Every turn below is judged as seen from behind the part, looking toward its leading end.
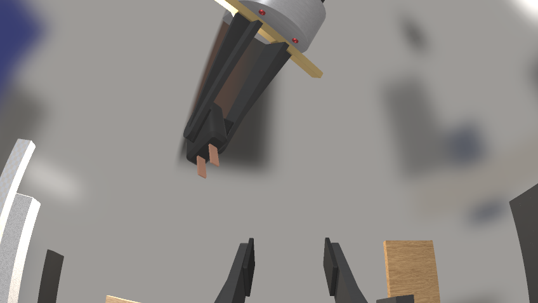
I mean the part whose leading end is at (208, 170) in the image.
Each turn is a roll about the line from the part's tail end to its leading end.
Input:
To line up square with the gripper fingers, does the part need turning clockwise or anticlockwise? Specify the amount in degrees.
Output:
clockwise, 6°
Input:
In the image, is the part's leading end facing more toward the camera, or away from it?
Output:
toward
